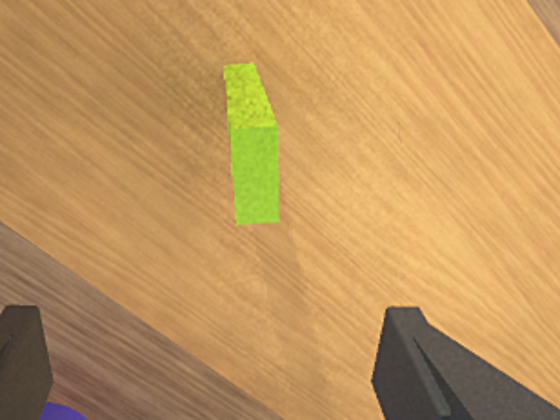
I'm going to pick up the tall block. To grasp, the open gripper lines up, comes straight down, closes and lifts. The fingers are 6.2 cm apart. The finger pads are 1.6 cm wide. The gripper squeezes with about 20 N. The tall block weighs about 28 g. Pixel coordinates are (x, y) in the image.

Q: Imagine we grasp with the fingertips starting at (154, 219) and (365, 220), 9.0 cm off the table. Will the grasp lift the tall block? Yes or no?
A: Yes
